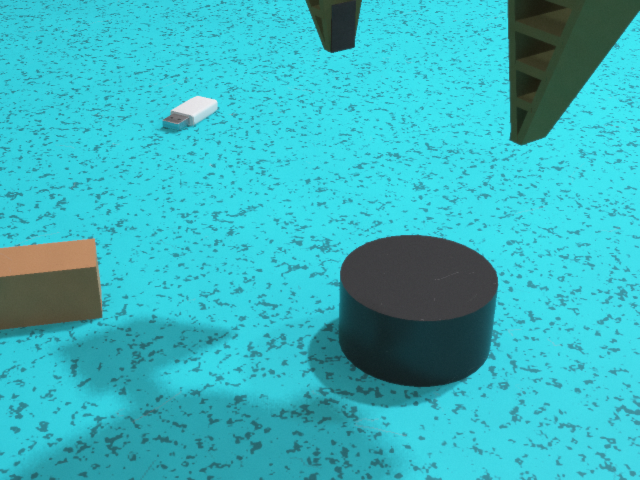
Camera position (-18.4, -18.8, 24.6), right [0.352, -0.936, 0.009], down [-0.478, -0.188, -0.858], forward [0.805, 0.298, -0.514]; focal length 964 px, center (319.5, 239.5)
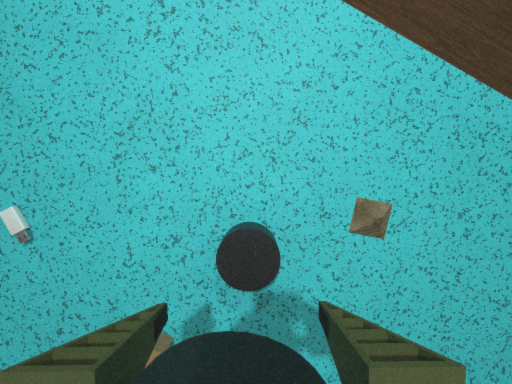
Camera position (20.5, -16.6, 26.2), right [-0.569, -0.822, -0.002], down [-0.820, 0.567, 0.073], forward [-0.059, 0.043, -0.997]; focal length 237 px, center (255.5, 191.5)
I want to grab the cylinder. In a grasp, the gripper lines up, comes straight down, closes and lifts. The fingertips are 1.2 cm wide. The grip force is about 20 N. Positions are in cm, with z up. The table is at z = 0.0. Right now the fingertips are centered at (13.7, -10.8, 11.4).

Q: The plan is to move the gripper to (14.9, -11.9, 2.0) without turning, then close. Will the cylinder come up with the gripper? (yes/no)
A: yes

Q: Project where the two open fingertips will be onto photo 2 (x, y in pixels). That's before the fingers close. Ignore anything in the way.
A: (202, 245) and (297, 244)

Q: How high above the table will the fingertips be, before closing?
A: 2.0 cm
